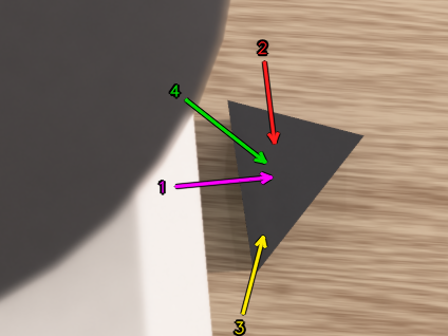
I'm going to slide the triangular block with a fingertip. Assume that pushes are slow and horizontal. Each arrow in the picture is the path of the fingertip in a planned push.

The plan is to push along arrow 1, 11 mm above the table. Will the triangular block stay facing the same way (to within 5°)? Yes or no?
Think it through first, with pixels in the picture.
The push goes from (176, 186) to (270, 177).
In the picture, it goes mostly right.
The center of mass is at (279, 174).
The push's line passes through the center of mass.
Pushing right, through the center of mass, slides it with almost no turn.
Answer: Yes
